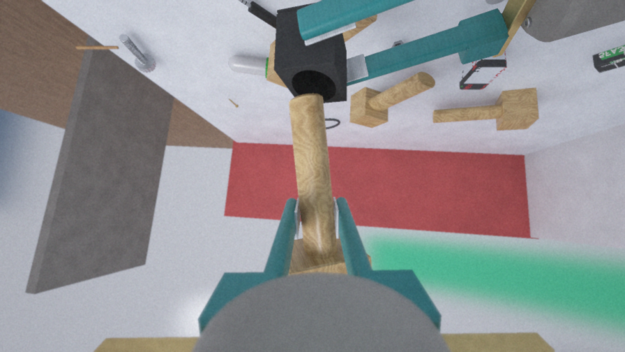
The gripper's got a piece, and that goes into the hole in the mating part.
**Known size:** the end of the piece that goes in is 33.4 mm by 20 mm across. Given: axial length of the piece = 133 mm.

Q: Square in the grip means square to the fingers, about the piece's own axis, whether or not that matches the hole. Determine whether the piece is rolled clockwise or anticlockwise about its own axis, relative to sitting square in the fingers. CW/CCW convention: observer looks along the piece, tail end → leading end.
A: Clockwise
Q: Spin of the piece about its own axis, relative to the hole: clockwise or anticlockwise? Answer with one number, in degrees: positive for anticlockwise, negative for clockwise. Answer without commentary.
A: -28
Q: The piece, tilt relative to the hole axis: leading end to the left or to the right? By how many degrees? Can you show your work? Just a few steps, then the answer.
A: Leading end at (305, 98)
50 mm back along its center line: (313, 180)
If it were straight, that would be at (302, 181)
The difference has a component of 10.6 px to the right
At about 1.69 px/mm, that's 10.6 / 1.69 = 6.3 mm
Its tail end leans asin(6.3 / 50) = 7° that way, so its leading end points to the left
=> Left, 7 degrees
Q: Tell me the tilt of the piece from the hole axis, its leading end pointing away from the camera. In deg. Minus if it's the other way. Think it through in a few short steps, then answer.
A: If it were straight, the piece would be seen about 65° from end-on
It's seen about 80° from end-on
Its tail end leans 80 - 65 = 15° further from the camera, so its leading end points nearer to the camera
=> -15
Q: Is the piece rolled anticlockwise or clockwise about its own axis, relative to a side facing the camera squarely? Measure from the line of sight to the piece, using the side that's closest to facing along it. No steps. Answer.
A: Clockwise
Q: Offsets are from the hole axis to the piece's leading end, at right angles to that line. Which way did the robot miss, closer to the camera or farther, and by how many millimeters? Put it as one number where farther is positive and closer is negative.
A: +6.6 mm
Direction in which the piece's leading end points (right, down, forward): [-0.10, -0.99, -0.08]
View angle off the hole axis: 63 degrees
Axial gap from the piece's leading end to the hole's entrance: 4.0 mm
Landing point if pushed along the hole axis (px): (305, 92)
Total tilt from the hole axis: 17 degrees
